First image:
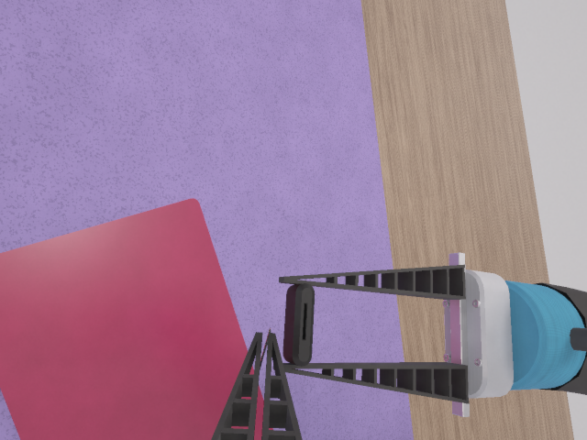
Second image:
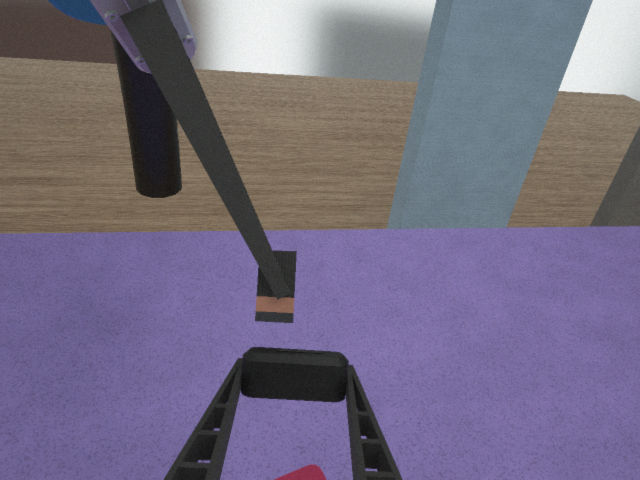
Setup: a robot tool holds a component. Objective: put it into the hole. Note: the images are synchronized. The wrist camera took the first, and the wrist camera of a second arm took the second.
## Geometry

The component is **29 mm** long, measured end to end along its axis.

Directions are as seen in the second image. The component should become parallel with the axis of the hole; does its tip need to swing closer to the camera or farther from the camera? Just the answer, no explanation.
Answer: farther
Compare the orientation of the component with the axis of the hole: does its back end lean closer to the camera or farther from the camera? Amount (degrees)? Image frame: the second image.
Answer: 16.7° farther
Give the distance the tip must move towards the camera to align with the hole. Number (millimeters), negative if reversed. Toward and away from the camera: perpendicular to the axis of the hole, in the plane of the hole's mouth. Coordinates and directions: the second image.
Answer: 20.0
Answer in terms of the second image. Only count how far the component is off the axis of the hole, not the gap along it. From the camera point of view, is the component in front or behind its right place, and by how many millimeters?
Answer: Behind, 20.0 mm
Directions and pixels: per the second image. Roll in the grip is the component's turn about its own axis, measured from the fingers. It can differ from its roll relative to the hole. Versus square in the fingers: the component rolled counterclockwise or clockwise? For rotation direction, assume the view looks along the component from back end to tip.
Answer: clockwise
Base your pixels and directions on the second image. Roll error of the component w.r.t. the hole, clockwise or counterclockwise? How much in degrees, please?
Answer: 12.2° clockwise
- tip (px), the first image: (265, 345)
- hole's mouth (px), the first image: (305, 321)
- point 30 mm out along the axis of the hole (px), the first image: (332, 323)
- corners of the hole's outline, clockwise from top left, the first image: (304, 303), (307, 303), (305, 339), (302, 339)
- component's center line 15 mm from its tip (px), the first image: (264, 348)
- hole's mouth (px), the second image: (299, 351)
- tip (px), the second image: (273, 322)
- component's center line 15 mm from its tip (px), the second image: (276, 284)
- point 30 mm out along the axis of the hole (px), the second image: (305, 271)
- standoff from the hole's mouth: 3.5 mm
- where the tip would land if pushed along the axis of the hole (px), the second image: (273, 330)
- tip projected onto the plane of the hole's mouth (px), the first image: (262, 344)
